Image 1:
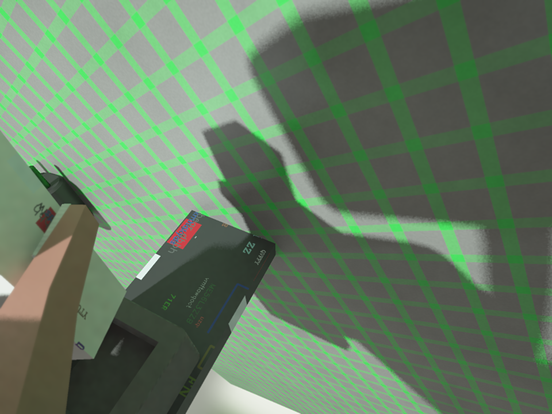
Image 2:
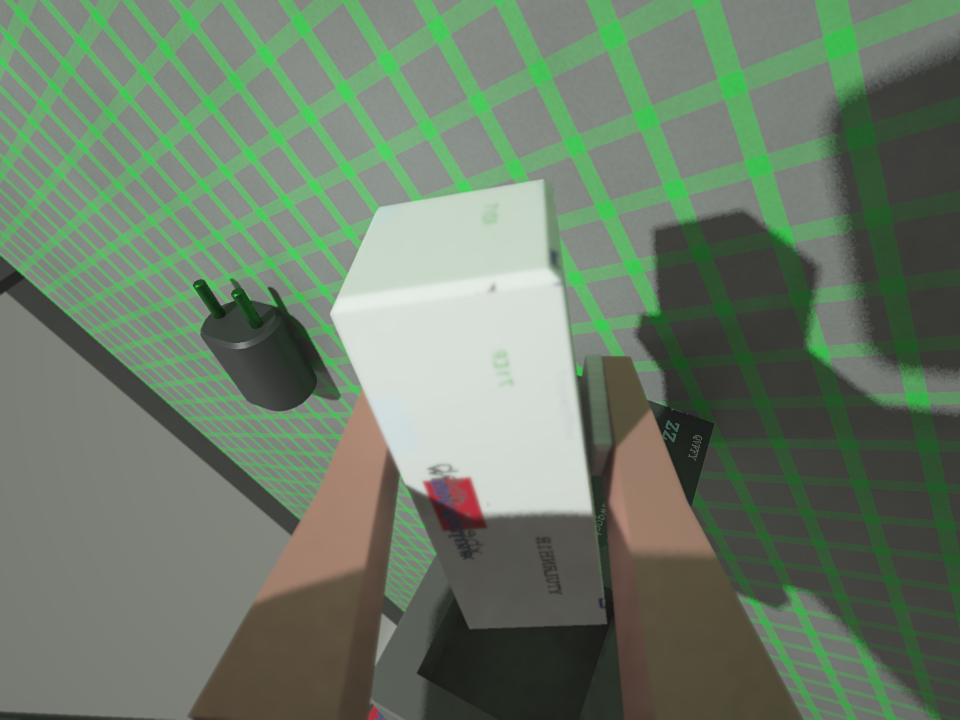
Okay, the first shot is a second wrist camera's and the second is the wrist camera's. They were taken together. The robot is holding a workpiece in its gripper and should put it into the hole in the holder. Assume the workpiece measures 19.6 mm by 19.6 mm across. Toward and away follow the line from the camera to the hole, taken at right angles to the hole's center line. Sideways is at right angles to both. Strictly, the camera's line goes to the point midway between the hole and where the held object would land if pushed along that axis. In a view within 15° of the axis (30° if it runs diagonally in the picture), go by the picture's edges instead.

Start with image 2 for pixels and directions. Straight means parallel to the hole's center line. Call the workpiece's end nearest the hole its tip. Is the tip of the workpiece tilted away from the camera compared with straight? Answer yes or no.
no

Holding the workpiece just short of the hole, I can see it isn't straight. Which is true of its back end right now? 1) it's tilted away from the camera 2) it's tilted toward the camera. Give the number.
1

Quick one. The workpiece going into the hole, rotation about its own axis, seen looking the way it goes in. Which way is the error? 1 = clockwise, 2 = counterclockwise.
2

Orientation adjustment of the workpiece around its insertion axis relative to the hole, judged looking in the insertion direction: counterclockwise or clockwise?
clockwise

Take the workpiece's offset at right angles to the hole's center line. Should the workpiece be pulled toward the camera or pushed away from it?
pulled

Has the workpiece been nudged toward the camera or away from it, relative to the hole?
Away from it

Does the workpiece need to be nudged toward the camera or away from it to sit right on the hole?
Toward it

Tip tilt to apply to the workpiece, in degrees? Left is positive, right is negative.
+13°
